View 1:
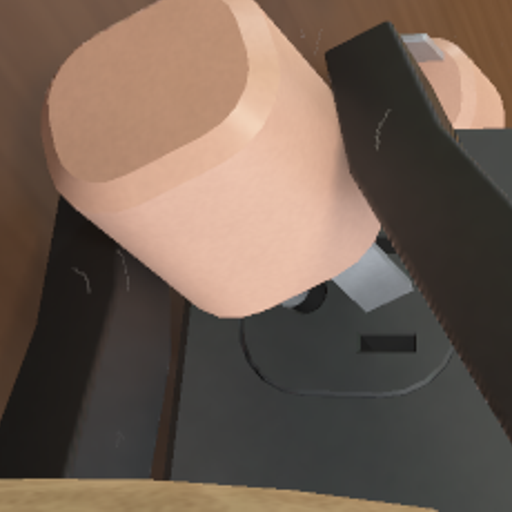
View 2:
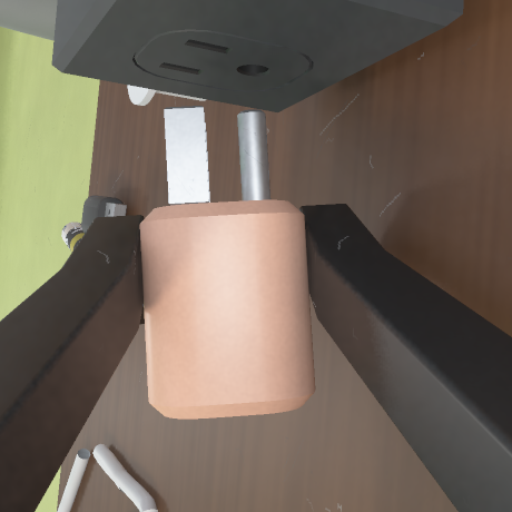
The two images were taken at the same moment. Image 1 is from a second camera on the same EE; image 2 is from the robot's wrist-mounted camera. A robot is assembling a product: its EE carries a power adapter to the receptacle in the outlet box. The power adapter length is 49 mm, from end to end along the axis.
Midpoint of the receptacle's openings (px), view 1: (349, 291)
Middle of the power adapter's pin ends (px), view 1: (335, 269)
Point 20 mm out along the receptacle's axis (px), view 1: (303, 230)
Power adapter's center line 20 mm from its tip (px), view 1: (266, 201)
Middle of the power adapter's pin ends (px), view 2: (216, 113)
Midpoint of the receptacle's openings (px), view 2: (222, 64)
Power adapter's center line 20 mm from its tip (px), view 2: (223, 231)
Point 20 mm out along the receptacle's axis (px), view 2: (215, 178)
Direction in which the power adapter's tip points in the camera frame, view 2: [-0.06, -1.00, 0.07]
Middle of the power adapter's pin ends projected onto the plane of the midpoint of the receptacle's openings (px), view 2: (219, 62)
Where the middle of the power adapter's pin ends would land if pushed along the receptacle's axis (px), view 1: (354, 295)
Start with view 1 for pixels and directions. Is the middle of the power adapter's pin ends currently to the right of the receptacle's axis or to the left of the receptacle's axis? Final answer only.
Right
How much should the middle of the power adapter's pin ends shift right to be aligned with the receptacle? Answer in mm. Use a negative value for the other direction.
-1
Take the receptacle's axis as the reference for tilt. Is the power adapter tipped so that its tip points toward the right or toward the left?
Its tip points toward the right.
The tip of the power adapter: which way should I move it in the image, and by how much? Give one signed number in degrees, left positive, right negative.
7°
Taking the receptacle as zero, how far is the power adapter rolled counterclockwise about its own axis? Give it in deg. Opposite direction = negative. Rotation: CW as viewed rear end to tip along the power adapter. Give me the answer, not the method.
23
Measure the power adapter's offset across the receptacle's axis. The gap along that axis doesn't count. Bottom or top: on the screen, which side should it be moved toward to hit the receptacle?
top
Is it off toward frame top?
No
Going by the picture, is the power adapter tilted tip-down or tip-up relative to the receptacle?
tip-down
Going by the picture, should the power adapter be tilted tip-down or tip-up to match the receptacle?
tip-up
